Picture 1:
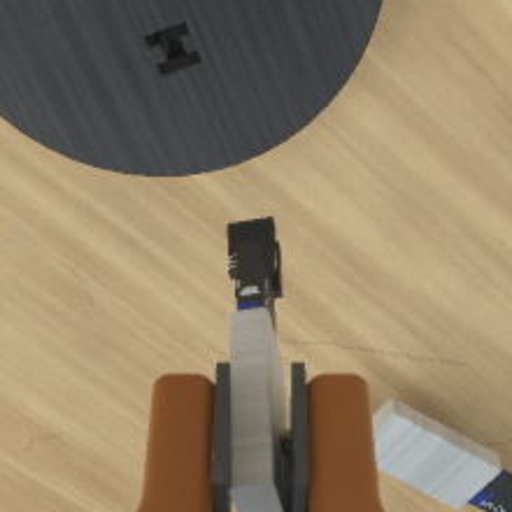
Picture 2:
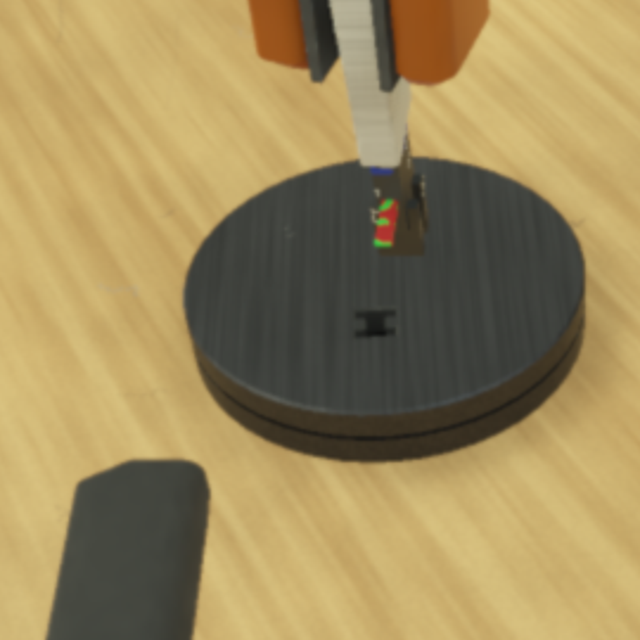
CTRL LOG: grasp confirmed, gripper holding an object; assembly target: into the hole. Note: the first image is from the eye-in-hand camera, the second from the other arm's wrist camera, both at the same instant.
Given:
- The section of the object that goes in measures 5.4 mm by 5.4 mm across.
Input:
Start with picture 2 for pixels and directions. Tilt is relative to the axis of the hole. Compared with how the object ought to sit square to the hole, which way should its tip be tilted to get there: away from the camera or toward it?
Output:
Toward it
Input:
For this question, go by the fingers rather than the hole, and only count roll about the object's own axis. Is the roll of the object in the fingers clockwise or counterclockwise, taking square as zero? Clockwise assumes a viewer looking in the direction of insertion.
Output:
counterclockwise
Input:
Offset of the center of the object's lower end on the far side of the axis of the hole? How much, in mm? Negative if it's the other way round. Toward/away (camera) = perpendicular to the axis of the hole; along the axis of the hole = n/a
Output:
-14.8
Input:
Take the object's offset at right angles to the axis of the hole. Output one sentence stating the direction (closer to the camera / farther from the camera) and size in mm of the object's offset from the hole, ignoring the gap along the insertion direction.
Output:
The object is 14.8 mm closer to the camera.
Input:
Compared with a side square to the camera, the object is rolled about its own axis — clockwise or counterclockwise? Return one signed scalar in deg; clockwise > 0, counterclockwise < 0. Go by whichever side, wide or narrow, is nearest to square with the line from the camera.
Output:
14
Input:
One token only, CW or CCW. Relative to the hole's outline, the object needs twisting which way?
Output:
CCW
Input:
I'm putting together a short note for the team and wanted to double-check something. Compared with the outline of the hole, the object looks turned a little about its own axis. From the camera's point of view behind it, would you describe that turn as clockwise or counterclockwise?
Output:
Clockwise
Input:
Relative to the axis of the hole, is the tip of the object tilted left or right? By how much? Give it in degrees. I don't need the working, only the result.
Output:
right, 3 degrees
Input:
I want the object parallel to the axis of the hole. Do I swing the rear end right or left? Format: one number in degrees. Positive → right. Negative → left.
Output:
3
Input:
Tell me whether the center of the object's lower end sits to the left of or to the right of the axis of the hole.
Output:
right
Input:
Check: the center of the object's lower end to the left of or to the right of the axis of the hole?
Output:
right
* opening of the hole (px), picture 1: [173, 50]
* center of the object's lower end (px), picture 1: [254, 236]
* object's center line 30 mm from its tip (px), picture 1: [259, 433]
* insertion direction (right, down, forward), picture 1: [0.00, -0.69, 0.72]
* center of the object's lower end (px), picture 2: [404, 239]
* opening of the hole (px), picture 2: [375, 322]
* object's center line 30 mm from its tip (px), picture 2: [371, 38]
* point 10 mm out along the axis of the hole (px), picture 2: [368, 265]
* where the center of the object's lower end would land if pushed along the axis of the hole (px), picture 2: [420, 390]
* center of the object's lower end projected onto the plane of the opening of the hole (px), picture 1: [255, 133]
